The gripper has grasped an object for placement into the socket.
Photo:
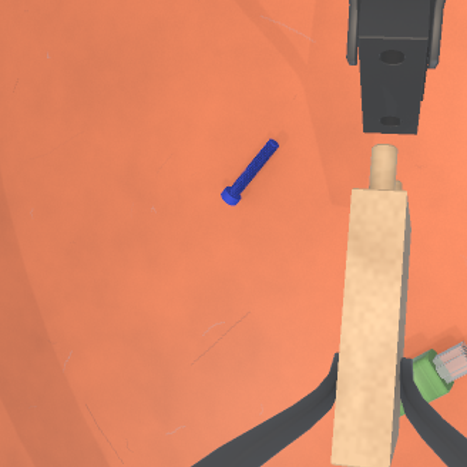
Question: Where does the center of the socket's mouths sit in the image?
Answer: (391, 92)
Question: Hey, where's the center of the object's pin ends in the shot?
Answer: (388, 165)
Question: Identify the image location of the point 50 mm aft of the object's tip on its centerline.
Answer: (376, 341)
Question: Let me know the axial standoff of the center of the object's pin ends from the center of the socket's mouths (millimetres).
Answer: 26.5 mm
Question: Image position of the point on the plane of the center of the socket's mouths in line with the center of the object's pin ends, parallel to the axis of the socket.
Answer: (394, 84)
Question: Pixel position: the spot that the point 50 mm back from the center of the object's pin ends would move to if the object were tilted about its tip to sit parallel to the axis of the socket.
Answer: (377, 339)
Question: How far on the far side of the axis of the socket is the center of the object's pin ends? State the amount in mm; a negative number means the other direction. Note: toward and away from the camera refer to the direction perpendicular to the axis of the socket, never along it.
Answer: -4.9
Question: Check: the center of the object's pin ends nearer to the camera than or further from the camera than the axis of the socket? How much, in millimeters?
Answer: Nearer, 4.9 mm
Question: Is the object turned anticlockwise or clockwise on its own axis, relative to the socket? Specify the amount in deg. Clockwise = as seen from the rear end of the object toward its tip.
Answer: Anticlockwise, 3°
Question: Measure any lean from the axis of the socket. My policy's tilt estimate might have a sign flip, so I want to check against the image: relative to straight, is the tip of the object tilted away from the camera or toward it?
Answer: The tip is tilted toward the camera.
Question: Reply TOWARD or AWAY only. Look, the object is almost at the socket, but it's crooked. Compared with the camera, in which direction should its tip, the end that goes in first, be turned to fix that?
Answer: AWAY
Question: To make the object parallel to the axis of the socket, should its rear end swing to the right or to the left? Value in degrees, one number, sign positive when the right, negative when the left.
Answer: 0
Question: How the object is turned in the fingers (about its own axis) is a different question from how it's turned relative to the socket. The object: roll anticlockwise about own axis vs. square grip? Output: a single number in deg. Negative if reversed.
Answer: 3
